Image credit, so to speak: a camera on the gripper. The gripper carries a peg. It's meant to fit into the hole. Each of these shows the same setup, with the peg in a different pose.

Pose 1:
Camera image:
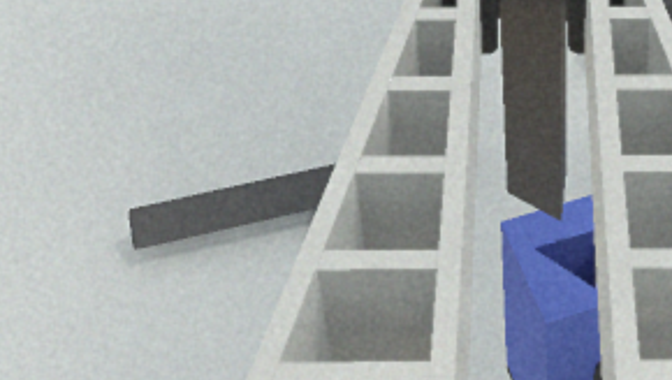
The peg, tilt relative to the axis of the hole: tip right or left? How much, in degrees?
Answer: 0°
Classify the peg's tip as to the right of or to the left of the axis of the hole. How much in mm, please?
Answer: 3.8 mm left
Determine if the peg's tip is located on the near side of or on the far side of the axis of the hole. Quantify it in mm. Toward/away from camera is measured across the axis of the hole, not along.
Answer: 1.3 mm to the near side

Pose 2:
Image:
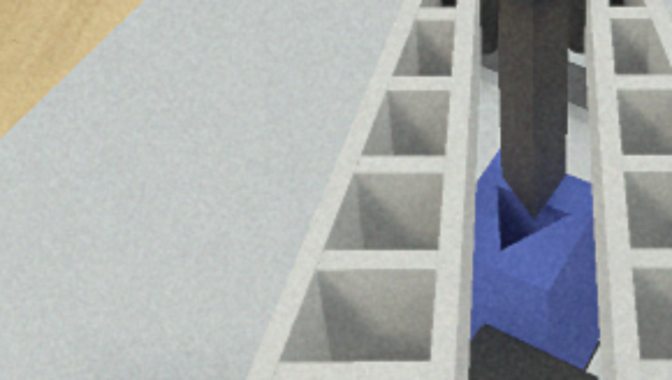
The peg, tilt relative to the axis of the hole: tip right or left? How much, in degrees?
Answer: 0°
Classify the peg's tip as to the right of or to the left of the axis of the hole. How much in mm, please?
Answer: 1.3 mm right
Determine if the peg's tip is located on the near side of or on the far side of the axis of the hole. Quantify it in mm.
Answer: 2.2 mm to the far side

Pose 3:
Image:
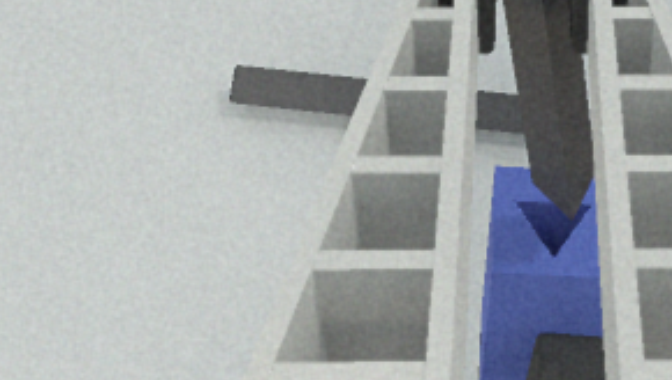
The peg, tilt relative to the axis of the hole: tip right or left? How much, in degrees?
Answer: 11° right
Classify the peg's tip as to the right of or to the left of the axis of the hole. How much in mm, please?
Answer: 1.2 mm right
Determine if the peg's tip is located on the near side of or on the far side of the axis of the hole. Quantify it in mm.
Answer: 1.3 mm to the near side

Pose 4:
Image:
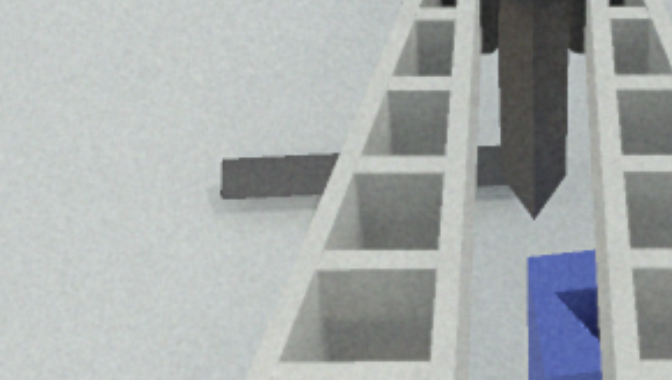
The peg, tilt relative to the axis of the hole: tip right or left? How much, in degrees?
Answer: 0°
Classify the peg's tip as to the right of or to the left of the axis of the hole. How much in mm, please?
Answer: 7.5 mm left
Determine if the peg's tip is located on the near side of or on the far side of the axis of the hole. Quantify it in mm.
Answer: 9.2 mm to the far side

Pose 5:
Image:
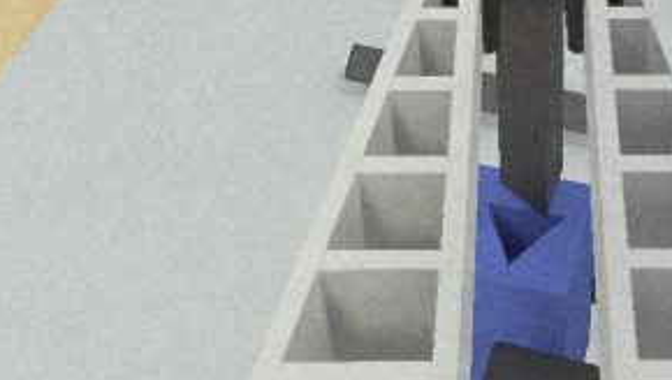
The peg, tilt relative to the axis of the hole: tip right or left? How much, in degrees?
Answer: 0°
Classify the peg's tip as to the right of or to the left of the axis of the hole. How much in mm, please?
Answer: 1.8 mm right
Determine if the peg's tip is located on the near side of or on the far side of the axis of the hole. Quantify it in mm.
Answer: 3.4 mm to the far side

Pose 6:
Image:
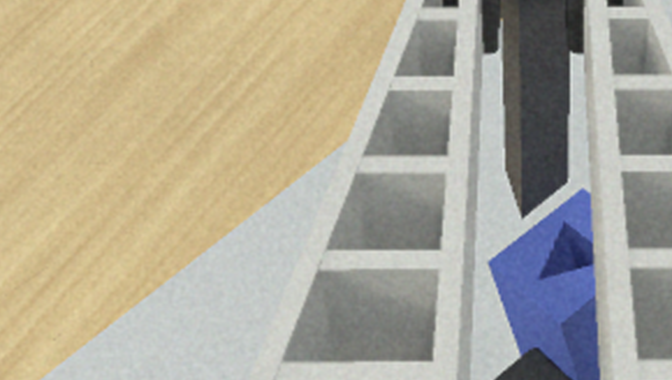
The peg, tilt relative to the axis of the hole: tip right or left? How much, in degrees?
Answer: 11° left
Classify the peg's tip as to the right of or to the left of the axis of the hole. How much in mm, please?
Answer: 2.5 mm left
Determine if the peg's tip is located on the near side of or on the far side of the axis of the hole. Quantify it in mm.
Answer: 1.5 mm to the near side

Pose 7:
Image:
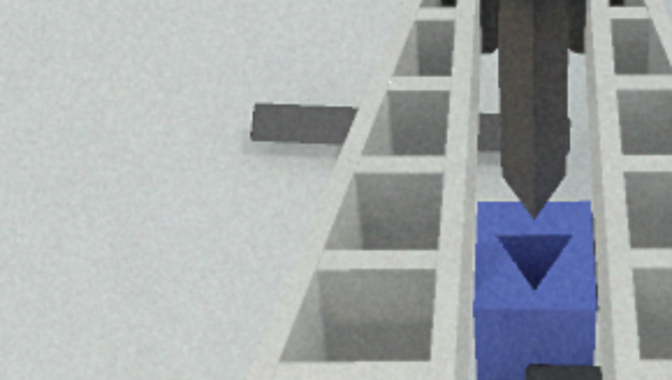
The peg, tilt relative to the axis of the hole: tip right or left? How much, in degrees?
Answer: 0°
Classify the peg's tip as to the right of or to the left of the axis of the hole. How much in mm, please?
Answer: 0.0 mm
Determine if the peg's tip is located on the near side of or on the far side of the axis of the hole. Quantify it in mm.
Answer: 0.0 mm
